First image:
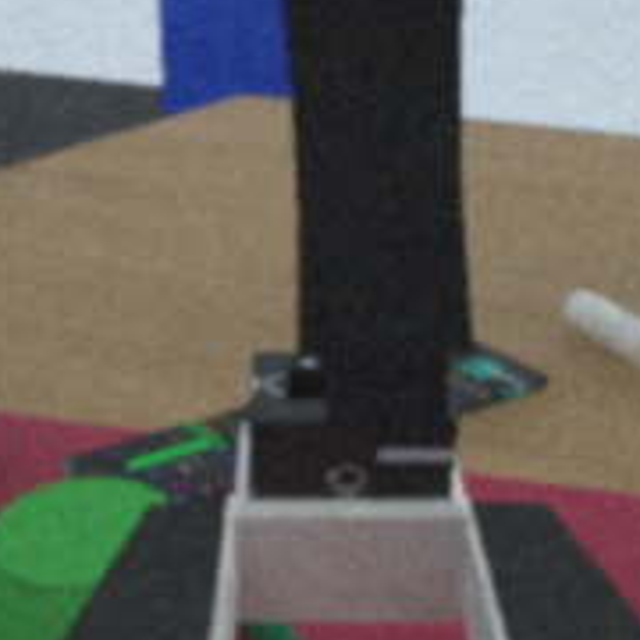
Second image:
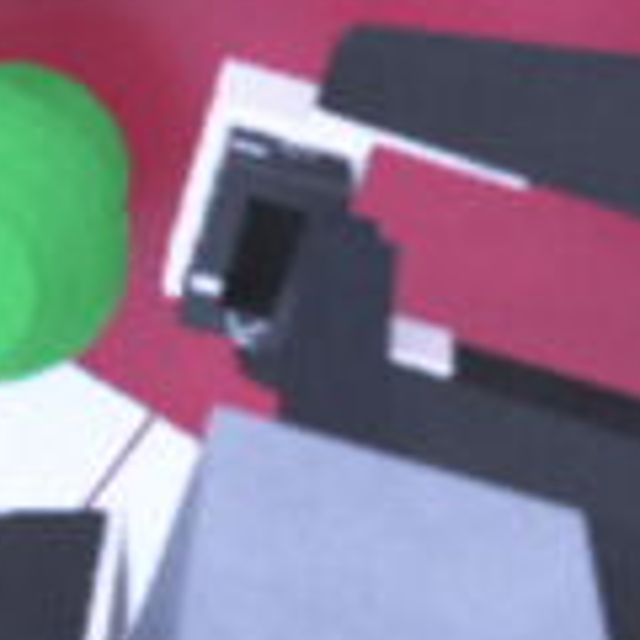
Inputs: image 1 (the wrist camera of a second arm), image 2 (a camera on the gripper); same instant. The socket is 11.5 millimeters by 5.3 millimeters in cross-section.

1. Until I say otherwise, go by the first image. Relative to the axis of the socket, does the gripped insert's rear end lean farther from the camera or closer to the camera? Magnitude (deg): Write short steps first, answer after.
Tip at (386, 417)
30 mm back along its center line: (373, 62)
If it were straight, that would be at (405, 63)
The difference has a component of 1.2 px farther from the camera
At about 3.48 px/mm, that's 1.2 / 3.48 = 0.3 mm
Its rear end leans asin(0.3 / 30) = 1° that way, so its tip points closer to the camera
Final answer: farther, 1°
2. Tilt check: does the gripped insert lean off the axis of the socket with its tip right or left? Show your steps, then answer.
Tip at (386, 417)
30 mm back along its center line: (373, 62)
If it were straight, that would be at (405, 63)
The difference has a component of 32.2 px left
At about 14.17 px/mm, that's 32.2 / 14.17 = 2.3 mm
Its rear end leans asin(2.3 / 30) = 4° that way, so its tip points right
Final answer: right
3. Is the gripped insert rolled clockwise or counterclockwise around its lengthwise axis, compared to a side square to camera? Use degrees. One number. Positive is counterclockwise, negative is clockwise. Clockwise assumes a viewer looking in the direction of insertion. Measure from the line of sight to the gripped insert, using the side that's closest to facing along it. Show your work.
Across its tip, its midline runs from (330, 419) to (442, 414)
Square to the camera, that would run from (330, 419) to (442, 415)
So it's rolled about 2° counterclockwise
Final answer: 2
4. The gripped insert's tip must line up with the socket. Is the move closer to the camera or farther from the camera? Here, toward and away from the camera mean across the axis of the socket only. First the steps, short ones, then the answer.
The first image: tip at (386, 417), socket at (350, 382)
The second image: tip at (338, 257), socket at (262, 261)
Let g be the gap along the axis, d the offset away from the first image's camera, and s the offset to the right in the first image
s ≈ 3.3 mm
In the first image it looks -2.9 mm out along the axis: 0.85 g + 0.53 d - 0.01 s = -2.9
In the second image it looks 7.1 mm across the axis (right is positive): -0.95 d + 0.31 s = 7.1
Solving: g = 0.6 mm, d = -6.4 mm
Final answer: farther
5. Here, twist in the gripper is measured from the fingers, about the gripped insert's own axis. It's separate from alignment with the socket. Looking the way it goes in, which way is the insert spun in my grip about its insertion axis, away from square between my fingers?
Clockwise
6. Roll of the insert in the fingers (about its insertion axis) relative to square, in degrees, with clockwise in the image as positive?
17°
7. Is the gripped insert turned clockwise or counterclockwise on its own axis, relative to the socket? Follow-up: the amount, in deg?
clockwise, 1°
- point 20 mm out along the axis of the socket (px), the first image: (356, 174)
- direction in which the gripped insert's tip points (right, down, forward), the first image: [0.07, 0.86, 0.50]
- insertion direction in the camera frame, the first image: [0.00, 0.86, 0.52]
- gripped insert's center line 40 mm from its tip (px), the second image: (328, 528)
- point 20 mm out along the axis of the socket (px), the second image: (256, 364)
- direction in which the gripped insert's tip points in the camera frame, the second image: [0.03, -0.53, 0.85]
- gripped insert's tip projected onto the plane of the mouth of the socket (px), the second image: (338, 254)
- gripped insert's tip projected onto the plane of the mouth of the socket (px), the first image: (386, 422)
